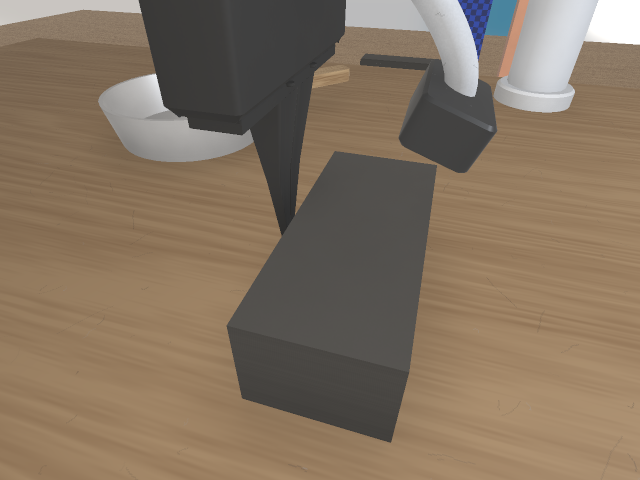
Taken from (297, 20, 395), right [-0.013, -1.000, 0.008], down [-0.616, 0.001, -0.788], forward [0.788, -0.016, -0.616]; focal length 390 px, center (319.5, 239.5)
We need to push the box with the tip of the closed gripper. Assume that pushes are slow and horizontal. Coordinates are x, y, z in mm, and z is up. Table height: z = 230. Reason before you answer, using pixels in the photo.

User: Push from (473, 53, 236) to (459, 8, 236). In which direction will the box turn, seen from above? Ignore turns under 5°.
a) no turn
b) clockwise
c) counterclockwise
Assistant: Center of mass: (356, 261)
Path: (259, 267) to (334, 283)
Looking along the push, its line passes 1 mm right of the center of mass.
That leaves almost no lever to turn it.
Answer: a
